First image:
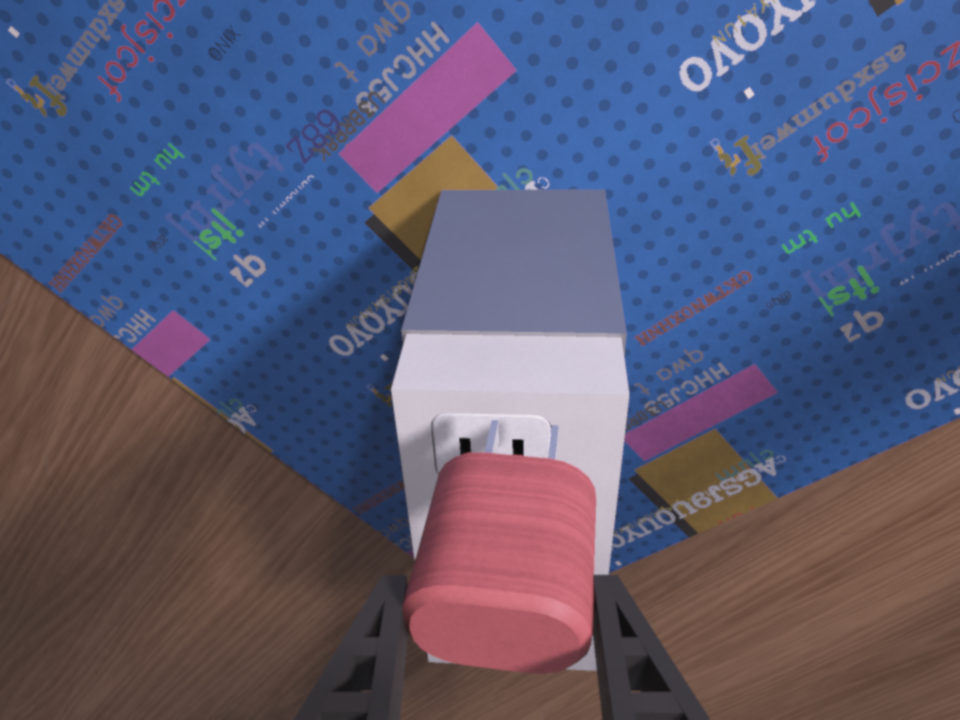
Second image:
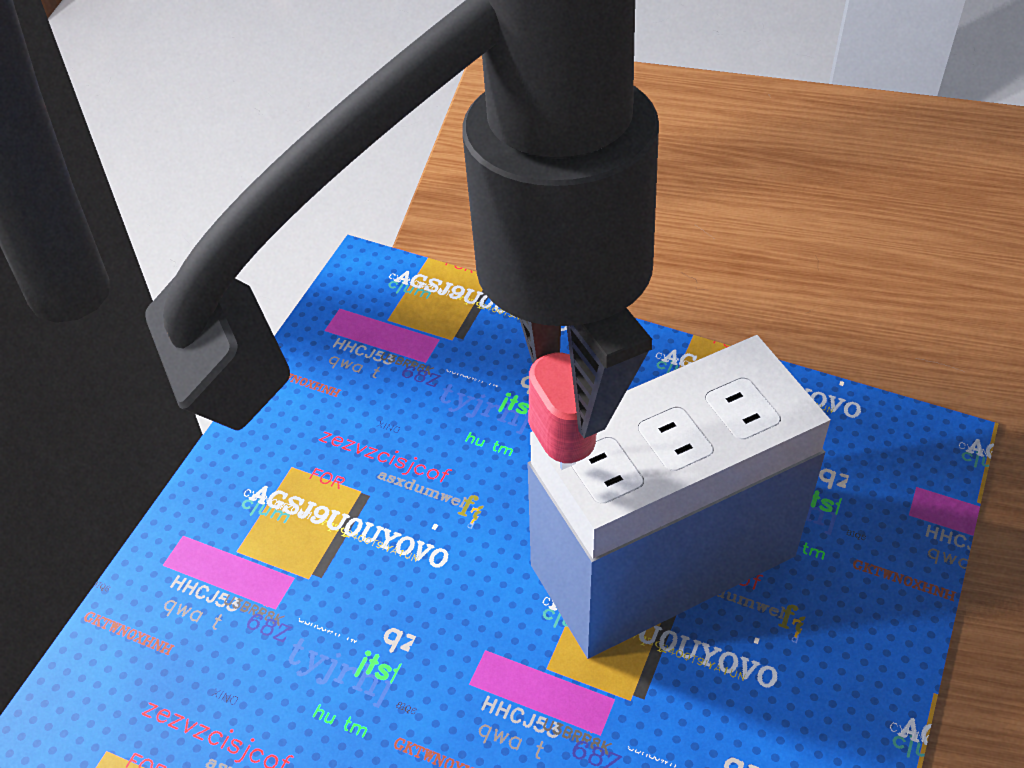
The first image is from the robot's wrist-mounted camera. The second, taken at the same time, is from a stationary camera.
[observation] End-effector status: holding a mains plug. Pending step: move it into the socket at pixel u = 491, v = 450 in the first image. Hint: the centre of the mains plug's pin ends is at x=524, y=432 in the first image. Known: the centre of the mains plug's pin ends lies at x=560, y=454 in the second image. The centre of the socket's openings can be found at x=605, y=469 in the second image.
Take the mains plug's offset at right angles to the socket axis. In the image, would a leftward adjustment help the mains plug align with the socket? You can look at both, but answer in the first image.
Yes
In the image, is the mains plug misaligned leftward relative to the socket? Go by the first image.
No
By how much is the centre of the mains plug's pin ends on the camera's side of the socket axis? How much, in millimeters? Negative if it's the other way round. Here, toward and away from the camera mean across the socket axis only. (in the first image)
17
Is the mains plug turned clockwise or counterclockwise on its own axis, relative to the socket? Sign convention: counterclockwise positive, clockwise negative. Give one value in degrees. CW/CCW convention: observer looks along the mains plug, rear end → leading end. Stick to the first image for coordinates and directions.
-0.7
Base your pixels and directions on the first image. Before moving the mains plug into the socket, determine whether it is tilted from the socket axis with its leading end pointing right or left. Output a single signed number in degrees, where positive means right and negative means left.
4.3
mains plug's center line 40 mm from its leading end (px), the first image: x=501, y=590
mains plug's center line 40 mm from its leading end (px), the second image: x=564, y=397
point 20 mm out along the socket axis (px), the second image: x=607, y=440
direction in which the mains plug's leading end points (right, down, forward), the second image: [-0.01, 0.58, 0.82]
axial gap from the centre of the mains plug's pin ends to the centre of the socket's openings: 11 mm
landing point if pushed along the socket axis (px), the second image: x=560, y=470
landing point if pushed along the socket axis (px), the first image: x=526, y=398
